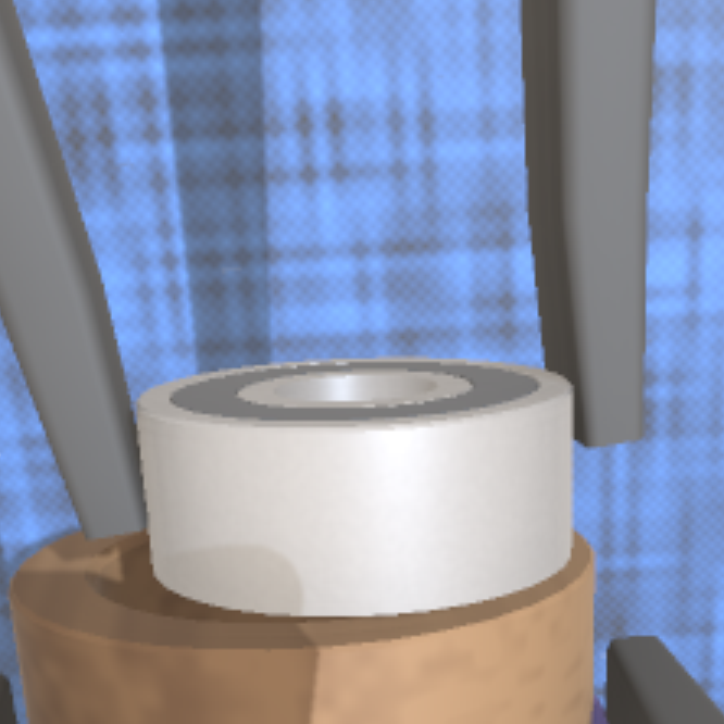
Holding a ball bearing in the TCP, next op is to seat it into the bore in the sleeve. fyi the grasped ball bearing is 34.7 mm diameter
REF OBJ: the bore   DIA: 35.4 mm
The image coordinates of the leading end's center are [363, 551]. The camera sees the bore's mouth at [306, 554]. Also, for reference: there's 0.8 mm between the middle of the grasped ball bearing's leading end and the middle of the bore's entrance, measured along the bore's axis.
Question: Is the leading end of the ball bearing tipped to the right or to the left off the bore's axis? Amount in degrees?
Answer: 0°
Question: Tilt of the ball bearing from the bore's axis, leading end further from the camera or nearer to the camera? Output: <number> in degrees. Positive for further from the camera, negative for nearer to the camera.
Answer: 0
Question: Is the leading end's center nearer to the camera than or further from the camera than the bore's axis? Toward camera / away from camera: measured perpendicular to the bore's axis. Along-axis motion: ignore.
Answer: nearer
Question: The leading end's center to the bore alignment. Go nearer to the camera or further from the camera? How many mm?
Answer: 3.0 mm further
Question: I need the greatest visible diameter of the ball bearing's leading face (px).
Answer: 417
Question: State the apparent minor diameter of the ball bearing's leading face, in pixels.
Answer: 113
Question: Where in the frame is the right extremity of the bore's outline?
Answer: [510, 544]
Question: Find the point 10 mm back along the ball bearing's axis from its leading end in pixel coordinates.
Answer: [357, 431]
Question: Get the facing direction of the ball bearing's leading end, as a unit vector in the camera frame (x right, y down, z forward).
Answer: [0.03, 0.93, 0.37]
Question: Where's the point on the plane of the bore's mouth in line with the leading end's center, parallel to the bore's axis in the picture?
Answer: [364, 561]
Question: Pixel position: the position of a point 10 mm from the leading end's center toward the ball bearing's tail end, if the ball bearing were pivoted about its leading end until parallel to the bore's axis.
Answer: [357, 431]
